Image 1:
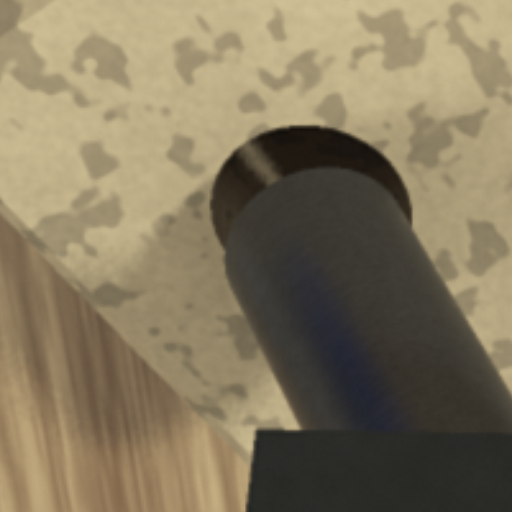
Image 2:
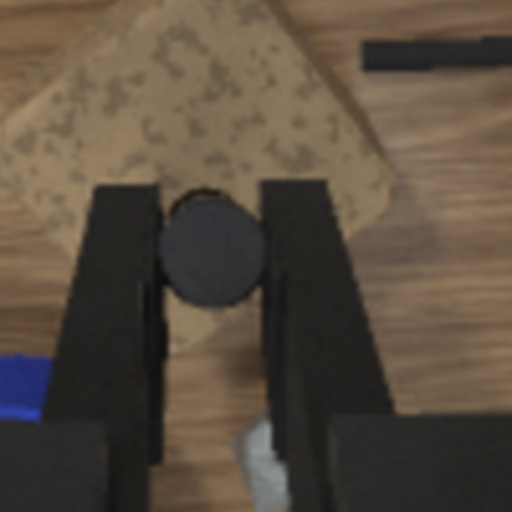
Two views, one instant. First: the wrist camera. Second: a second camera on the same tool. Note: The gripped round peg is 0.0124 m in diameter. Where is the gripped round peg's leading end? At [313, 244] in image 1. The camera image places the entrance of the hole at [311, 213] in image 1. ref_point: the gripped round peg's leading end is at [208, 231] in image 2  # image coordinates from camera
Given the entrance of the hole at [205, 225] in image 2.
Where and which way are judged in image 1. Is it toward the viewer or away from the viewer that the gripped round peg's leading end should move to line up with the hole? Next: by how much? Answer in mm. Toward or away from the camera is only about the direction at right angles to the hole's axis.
0 mm

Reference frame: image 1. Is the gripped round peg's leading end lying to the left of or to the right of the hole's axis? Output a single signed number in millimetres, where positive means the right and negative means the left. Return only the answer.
0

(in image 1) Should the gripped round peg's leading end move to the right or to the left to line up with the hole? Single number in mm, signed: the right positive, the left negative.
0

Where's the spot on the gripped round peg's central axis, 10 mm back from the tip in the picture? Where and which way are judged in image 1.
[359, 328]

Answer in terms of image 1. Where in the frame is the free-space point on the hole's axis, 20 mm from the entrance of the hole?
[292, 387]

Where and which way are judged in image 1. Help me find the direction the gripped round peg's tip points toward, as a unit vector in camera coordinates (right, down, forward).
[-0.40, -0.64, 0.66]

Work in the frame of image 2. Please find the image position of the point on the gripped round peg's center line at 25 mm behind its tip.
[209, 238]

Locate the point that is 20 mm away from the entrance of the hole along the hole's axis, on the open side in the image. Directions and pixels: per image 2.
[205, 275]

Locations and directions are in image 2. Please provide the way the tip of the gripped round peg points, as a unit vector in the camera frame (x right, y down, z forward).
[0.01, -0.03, 1.00]

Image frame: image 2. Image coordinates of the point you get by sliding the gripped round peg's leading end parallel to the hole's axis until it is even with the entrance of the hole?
[208, 223]

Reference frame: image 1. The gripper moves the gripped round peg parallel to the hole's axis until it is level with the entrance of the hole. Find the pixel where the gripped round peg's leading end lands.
[316, 219]
